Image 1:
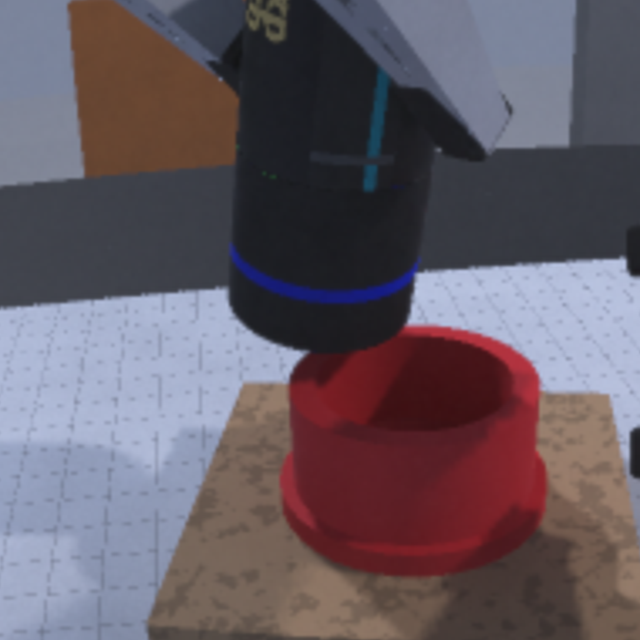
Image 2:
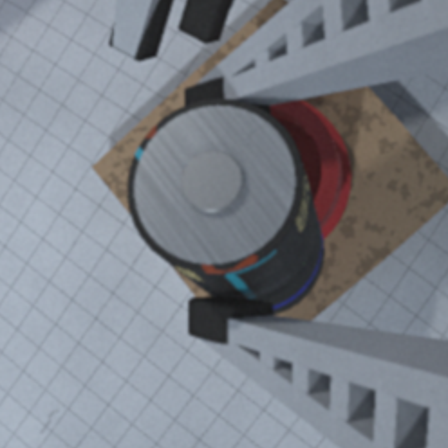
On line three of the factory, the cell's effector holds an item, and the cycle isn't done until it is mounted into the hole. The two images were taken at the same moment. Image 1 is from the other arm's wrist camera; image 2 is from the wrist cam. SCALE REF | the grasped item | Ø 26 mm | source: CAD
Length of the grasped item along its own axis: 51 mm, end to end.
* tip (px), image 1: (319, 301)
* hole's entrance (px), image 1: (414, 379)
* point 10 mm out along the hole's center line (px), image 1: (414, 312)
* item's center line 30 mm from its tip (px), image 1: (340, 106)
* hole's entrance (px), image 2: (257, 170)
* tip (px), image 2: (260, 252)
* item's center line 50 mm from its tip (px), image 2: (213, 182)
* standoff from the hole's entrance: 0.0067 m
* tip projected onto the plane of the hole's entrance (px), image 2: (265, 252)
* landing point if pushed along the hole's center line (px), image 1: (321, 343)
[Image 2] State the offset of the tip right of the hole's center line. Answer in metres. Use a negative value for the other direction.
0.0014
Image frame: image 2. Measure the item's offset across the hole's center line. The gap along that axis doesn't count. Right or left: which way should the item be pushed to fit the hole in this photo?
It should be pushed to the left.
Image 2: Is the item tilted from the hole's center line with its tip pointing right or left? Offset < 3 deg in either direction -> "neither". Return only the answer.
neither
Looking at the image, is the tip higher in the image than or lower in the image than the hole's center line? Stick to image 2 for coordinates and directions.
lower
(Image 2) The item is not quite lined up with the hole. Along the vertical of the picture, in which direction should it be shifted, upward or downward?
Upward
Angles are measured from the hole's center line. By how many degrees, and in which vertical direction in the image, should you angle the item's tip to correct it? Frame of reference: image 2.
11° up
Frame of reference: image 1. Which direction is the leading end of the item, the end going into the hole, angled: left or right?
left
